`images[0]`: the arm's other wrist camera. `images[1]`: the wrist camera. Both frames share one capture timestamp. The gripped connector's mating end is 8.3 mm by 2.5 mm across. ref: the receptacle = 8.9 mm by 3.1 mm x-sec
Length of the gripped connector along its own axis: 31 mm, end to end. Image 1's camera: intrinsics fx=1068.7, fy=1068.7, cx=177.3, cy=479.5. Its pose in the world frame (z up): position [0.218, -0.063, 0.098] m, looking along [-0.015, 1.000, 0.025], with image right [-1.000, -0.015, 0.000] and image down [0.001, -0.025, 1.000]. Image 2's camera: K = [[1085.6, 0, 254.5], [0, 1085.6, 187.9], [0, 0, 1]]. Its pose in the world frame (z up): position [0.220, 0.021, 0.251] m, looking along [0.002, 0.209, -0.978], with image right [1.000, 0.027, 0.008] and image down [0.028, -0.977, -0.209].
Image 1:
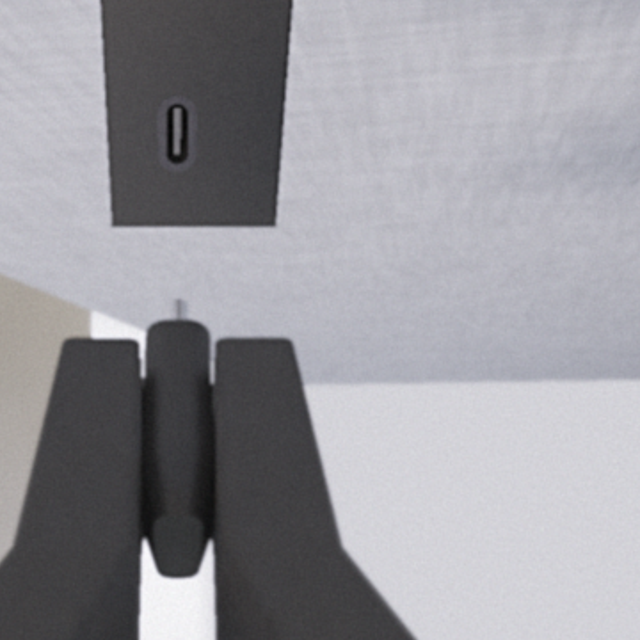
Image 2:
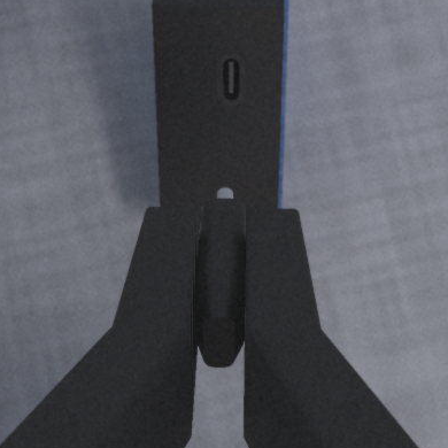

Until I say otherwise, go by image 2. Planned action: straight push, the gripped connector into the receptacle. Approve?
Yes. It's lined up and straight, so guide it straight in.
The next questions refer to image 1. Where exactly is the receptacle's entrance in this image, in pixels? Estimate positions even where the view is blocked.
(177, 134)
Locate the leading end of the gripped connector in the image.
(177, 328)
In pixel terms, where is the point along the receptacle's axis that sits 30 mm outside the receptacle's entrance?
(177, 261)
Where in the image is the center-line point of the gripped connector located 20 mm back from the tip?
(177, 458)
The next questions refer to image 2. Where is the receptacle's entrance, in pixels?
(231, 79)
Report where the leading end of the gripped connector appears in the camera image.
(225, 208)
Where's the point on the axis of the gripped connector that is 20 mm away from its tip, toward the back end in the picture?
(221, 289)
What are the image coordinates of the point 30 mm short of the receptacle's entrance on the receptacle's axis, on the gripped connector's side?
(227, 164)
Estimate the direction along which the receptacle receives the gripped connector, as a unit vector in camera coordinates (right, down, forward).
[0.00, -0.55, 0.83]
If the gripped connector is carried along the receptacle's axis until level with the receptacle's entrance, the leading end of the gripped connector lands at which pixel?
(231, 80)
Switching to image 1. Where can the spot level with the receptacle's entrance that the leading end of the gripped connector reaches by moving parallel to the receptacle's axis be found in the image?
(177, 133)
